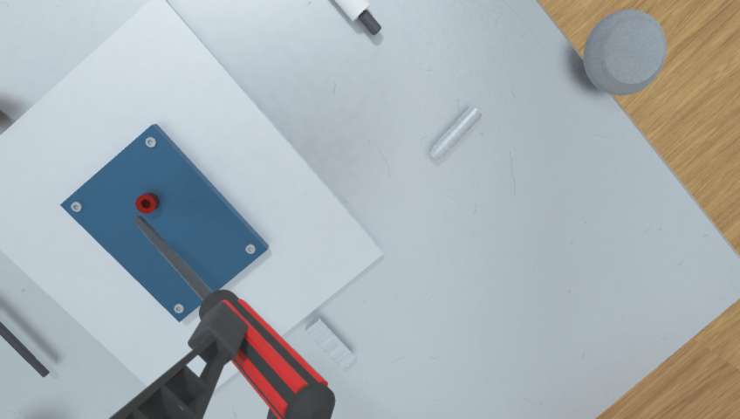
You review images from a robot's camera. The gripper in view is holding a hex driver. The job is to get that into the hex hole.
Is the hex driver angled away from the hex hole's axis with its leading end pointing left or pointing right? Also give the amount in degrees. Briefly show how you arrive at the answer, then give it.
Leading end at (138, 219)
50 mm back along its center line: (180, 266)
If it were straight, that would be at (82, 257)
The difference has a component of 85.9 px right
At about 3.13 px/mm, that's 85.9 / 3.13 = 27.4 mm
Its back end leans asin(27.4 / 50) = 33° that way, so its leading end points left
=> 33° left
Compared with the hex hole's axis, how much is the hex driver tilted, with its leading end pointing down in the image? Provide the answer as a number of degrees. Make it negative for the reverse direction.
-8
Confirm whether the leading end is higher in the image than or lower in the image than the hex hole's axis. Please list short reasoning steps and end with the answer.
Leading end at (138, 219), hex hole at (145, 204)
Gap along the axis ≈ 20.5 mm
Pushed straight in, it lands at (154, 208)
Its miss has a component of 4.5 px down in the image
Scale that way ≈ 2.2 px/mm
Offset = 4.5 / 2.2 = 2.0 mm
=> lower
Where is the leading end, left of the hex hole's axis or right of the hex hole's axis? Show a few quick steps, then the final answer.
Leading end at (138, 219), hex hole at (145, 204)
Gap along the axis ≈ 20.5 mm
Pushed straight in, it lands at (154, 208)
Its miss has a component of 8.2 px right
Scale that way ≈ 2.3 px/mm
Offset = 8.2 / 2.3 = 3.6 mm
=> right
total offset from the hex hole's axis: 4.1 mm
